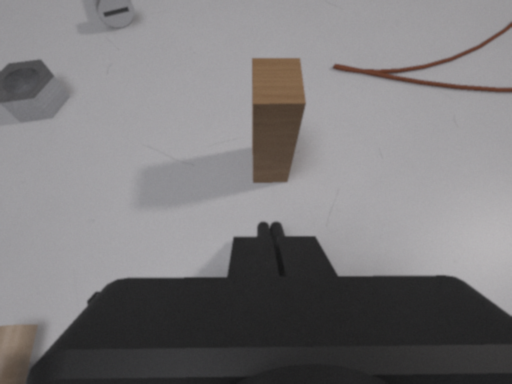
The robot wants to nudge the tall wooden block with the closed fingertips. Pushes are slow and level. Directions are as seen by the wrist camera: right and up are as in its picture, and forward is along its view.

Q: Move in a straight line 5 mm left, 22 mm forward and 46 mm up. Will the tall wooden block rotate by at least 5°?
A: Yes

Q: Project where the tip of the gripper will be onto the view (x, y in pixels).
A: [259, 161]
